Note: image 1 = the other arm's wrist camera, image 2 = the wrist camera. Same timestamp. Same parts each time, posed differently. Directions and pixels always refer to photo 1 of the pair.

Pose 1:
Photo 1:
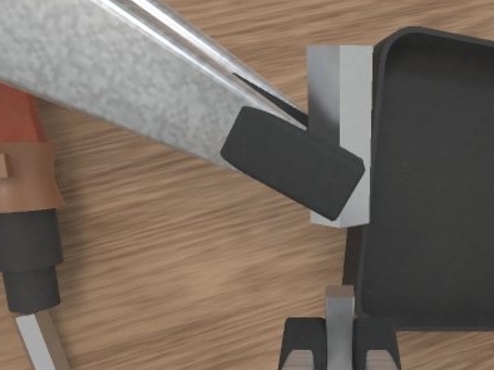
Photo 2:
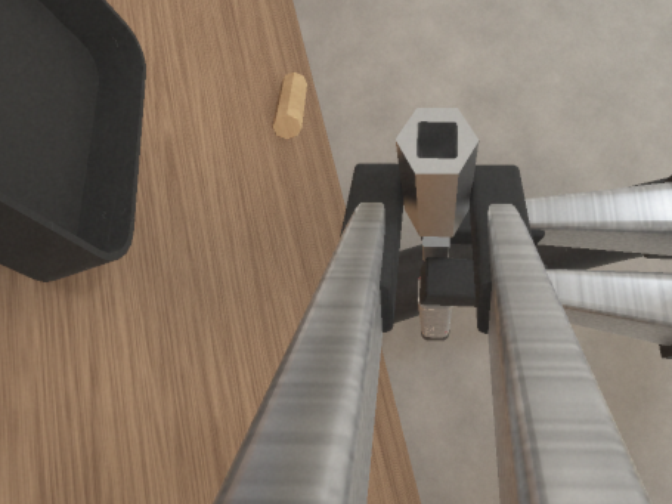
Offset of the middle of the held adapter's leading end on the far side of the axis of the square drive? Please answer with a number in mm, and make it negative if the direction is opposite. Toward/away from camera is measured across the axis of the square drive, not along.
0.0
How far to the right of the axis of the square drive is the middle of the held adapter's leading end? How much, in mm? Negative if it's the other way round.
0.0
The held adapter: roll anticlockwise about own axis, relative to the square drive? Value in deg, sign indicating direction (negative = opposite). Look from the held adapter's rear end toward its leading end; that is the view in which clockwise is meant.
0
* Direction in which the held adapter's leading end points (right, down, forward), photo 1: [0.00, 0.93, 0.36]

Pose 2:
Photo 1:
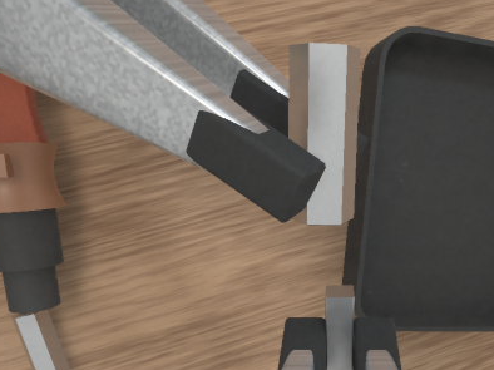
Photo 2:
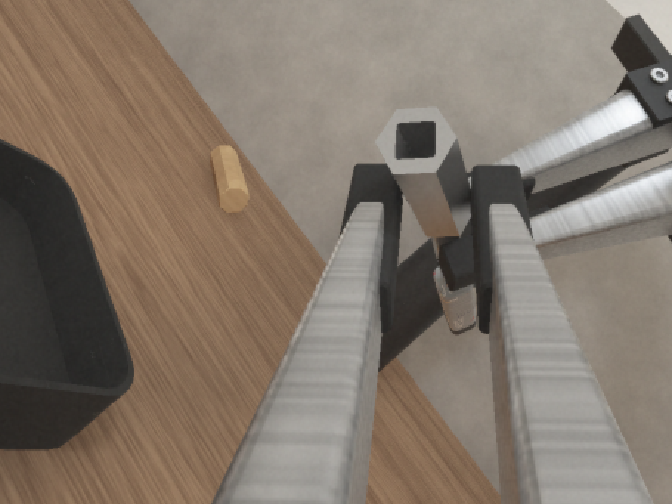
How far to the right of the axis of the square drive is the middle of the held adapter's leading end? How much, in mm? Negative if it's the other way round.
-3.9
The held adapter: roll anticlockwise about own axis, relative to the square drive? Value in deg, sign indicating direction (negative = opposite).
-23
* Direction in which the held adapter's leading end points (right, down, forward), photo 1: [-0.03, 0.96, 0.29]

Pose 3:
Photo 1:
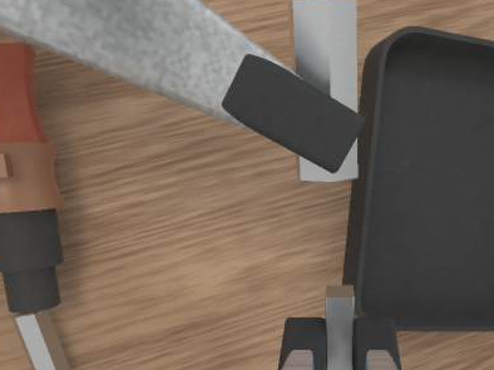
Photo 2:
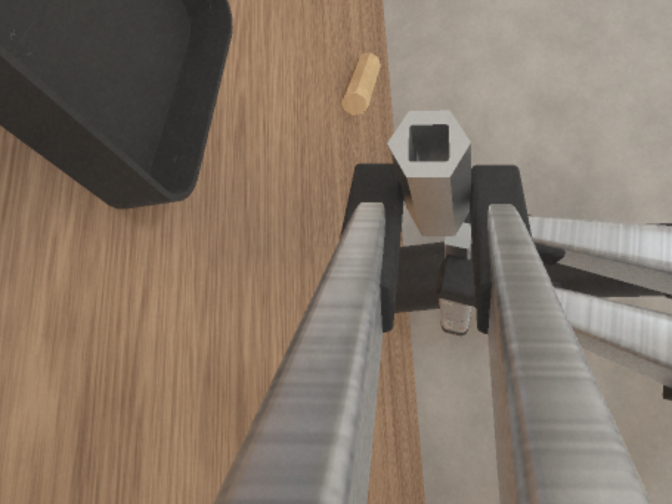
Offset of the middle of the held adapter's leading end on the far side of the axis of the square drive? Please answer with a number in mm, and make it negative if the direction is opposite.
4.1
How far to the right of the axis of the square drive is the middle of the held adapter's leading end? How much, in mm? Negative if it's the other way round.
-2.8
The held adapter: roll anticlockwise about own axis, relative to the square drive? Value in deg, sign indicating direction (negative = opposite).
12
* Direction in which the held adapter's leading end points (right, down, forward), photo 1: [0.02, 0.94, 0.34]
